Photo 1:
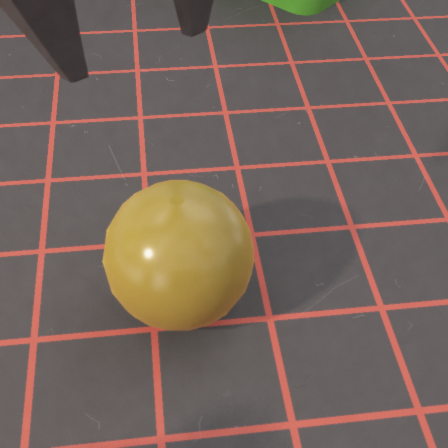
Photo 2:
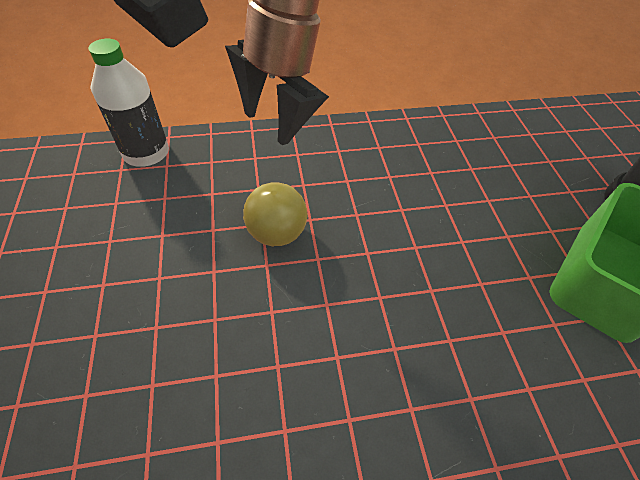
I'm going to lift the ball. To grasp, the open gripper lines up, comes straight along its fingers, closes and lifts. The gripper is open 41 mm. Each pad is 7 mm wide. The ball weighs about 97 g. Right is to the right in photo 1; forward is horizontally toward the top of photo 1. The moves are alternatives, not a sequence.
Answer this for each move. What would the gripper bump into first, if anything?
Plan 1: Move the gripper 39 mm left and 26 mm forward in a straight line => Nothing
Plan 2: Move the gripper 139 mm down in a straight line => The ball
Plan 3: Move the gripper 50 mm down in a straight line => Nothing
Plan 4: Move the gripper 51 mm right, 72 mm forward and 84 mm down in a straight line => Nothing
